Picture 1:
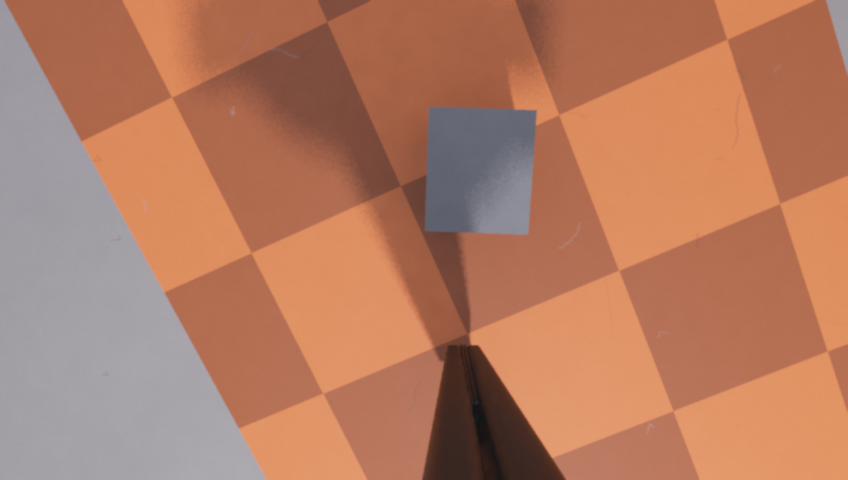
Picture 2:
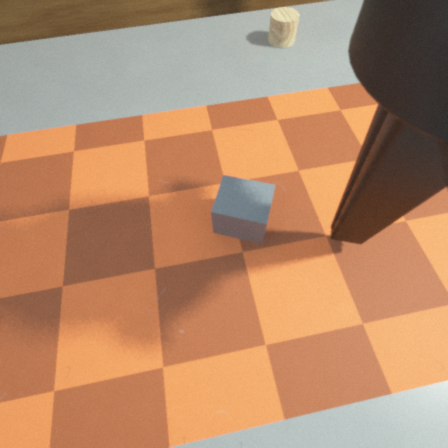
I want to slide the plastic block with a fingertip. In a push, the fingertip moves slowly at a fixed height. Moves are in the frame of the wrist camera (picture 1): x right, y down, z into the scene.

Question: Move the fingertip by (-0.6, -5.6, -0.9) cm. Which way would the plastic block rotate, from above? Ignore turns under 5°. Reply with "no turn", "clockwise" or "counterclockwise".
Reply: clockwise

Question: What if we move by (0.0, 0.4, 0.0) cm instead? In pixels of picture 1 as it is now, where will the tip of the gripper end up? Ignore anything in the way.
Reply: (463, 382)

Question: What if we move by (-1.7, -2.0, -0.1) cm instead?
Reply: (409, 308)
